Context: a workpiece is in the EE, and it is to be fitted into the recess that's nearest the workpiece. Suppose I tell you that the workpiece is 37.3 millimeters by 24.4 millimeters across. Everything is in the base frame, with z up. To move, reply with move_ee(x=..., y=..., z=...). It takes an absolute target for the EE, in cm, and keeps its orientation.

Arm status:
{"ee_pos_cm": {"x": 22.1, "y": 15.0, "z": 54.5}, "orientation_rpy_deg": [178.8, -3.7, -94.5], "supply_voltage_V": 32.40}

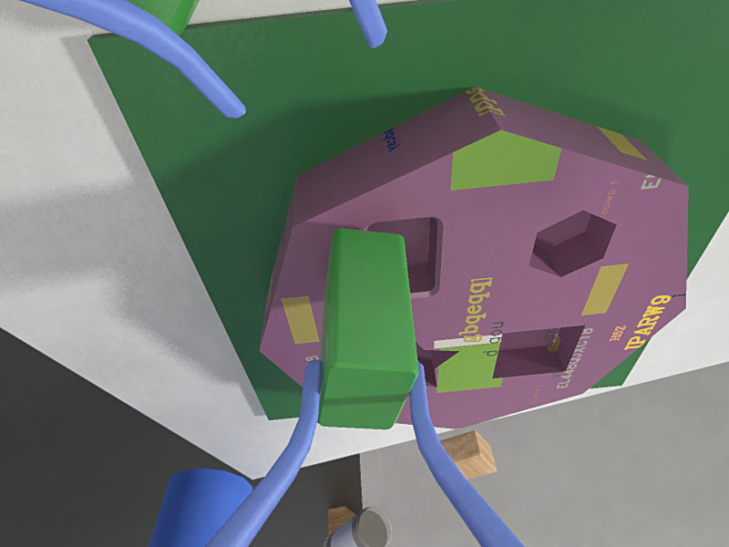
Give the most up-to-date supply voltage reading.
32.40 V
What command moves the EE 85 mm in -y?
move_ee(x=22.1, y=6.5, z=54.5)
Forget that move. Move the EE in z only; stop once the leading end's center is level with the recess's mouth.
move_ee(x=22.1, y=15.0, z=54.0)
